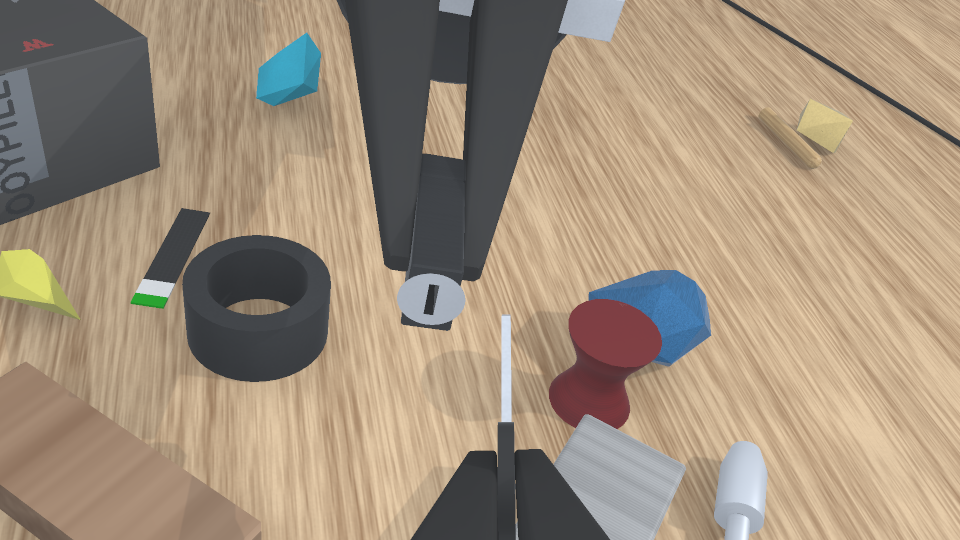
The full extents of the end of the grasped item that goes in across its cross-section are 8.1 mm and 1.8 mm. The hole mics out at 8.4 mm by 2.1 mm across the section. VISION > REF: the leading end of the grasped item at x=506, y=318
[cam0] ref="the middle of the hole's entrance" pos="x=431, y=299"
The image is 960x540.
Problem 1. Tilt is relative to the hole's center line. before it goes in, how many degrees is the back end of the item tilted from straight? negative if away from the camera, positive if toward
-4°
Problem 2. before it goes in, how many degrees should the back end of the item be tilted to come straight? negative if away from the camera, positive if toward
+4°
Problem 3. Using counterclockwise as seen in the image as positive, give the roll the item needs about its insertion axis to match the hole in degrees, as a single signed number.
-13
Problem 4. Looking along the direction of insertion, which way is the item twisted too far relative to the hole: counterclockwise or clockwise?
counterclockwise
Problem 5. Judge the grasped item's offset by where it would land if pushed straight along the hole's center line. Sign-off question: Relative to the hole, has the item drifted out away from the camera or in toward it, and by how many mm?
Out away from the camera, 4.5 mm
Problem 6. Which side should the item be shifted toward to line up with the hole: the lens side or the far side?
the lens side
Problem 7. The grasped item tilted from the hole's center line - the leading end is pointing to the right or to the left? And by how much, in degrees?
1 degree right
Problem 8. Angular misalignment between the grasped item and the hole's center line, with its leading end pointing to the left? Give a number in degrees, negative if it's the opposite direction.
-1
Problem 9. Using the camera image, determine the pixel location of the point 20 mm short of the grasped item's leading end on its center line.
x=506, y=395
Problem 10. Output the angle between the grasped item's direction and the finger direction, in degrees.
32
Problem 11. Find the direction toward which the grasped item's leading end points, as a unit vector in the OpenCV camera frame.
[0.02, -0.70, 0.71]
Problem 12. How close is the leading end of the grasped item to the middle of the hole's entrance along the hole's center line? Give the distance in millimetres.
0.6 mm
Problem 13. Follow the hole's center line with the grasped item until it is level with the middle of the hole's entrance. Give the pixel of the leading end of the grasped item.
x=506, y=316
